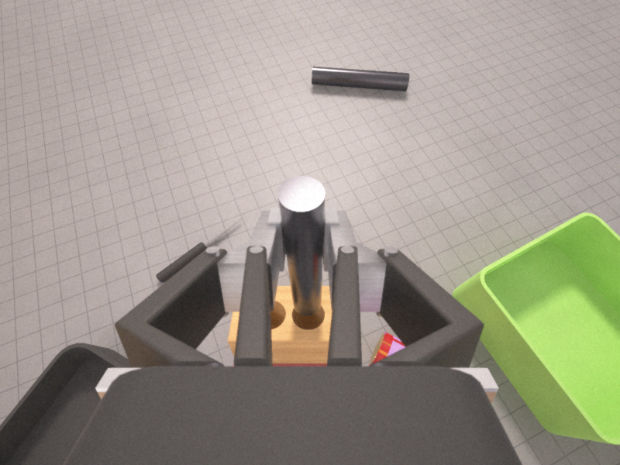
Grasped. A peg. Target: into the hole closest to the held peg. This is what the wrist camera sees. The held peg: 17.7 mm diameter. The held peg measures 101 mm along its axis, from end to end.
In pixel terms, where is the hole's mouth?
(308, 314)
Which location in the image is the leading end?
(307, 302)
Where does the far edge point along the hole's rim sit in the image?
(308, 300)
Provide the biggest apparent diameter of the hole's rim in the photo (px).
33 px
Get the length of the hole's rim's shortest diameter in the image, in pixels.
30 px
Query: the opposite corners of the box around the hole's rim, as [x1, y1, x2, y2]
[291, 300, 324, 329]
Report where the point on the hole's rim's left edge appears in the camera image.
(291, 314)
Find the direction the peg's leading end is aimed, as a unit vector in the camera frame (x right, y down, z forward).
[0.02, 0.58, 0.81]
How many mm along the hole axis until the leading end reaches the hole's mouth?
9 mm
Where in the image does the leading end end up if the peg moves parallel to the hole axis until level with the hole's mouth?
(307, 309)
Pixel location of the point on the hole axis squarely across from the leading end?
(308, 307)
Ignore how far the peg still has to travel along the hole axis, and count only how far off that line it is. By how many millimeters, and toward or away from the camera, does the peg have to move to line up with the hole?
3 mm toward the camera.
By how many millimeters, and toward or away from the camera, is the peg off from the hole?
3 mm away from the camera.
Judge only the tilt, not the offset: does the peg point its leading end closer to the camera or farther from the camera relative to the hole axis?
farther
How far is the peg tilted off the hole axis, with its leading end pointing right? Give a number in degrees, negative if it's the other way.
1
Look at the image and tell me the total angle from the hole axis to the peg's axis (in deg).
7°
